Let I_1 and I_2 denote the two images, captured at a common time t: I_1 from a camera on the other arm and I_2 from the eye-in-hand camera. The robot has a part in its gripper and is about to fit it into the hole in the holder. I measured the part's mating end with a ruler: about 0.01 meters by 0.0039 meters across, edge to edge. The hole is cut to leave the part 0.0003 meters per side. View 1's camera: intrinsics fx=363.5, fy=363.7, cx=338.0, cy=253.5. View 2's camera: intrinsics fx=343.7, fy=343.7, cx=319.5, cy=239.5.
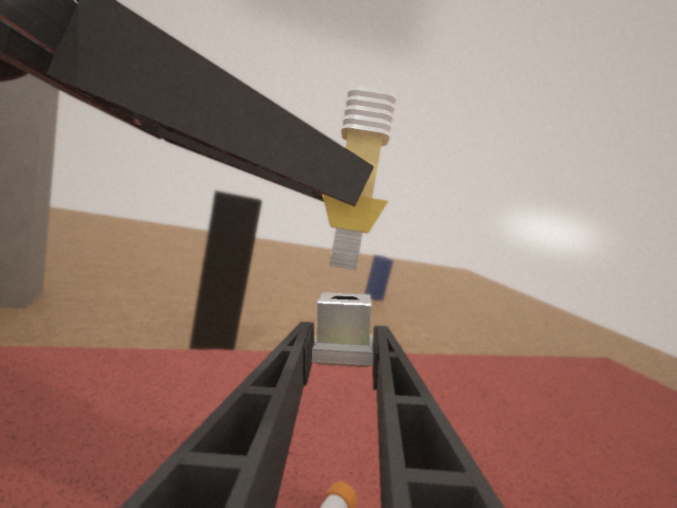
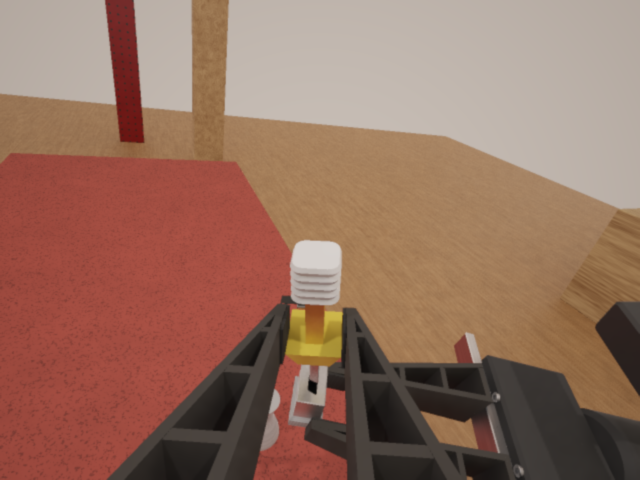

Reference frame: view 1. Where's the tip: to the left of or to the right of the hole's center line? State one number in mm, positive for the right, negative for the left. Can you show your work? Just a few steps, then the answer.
Tip at (342, 268), hole at (345, 297)
Gap along the axis ≈ 11.0 mm
Pushed straight in, it lands at (341, 297)
Its miss has a component of 3.2 px to the left
Scale that way ≈ 2.7 px/mm
Offset = 3.2 / 2.7 = 1.2 mm
Answer: -1.2
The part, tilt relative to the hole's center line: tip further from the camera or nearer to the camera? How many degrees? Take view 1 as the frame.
nearer, 8°
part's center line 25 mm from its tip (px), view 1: (354, 200)
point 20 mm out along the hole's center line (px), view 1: (346, 244)
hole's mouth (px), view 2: (313, 382)
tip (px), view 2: (314, 372)
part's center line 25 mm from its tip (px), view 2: (315, 332)
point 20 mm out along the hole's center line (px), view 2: (319, 359)
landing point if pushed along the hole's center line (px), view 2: (311, 385)
